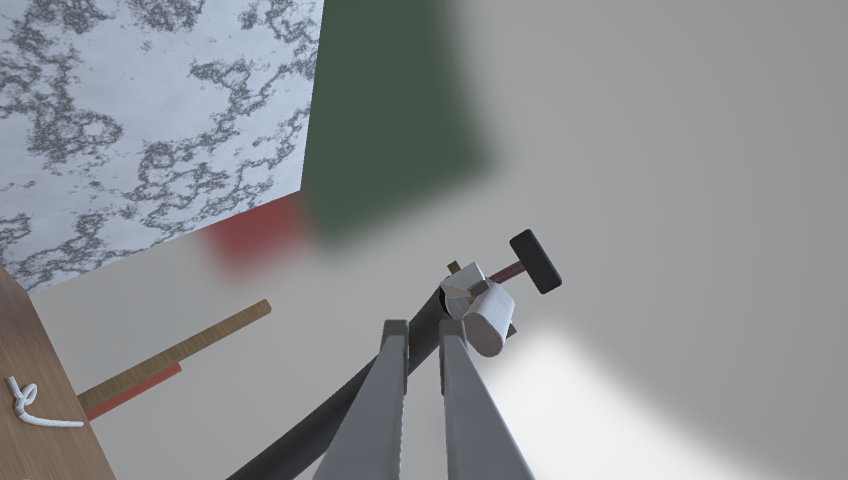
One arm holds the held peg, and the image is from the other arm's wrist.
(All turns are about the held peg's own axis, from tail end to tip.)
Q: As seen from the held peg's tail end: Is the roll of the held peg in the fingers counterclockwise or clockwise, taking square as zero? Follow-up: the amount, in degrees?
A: clockwise, 11°
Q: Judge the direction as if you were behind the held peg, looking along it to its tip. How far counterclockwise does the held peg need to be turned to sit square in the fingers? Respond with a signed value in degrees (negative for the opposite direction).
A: 11
